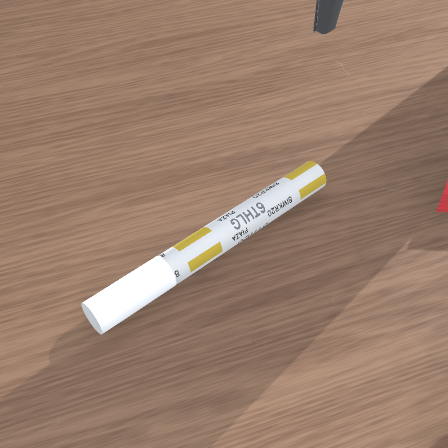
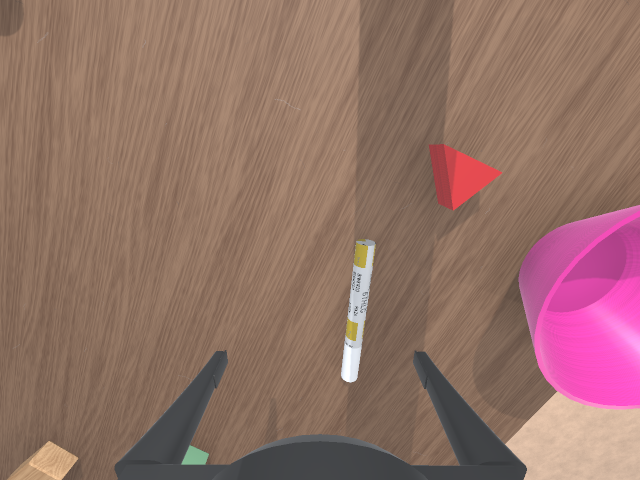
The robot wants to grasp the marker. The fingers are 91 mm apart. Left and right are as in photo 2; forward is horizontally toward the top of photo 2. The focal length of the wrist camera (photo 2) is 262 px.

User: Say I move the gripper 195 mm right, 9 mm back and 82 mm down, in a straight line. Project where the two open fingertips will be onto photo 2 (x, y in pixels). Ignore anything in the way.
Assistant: (508, 289) and (623, 289)

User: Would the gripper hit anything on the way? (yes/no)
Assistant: yes

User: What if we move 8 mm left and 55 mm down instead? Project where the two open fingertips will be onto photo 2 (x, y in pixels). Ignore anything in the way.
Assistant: (242, 296) and (374, 296)

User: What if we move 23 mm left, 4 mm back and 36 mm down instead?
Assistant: (210, 318) and (356, 318)

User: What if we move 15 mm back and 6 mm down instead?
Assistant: (234, 369) and (406, 369)

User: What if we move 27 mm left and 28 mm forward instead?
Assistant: (162, 307) and (362, 307)

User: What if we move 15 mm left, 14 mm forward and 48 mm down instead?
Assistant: (226, 282) and (367, 283)

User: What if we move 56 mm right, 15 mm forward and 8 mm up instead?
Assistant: (343, 343) and (550, 344)

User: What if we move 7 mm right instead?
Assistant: (241, 356) and (427, 356)

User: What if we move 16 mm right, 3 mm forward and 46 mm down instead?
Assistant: (275, 299) and (415, 300)
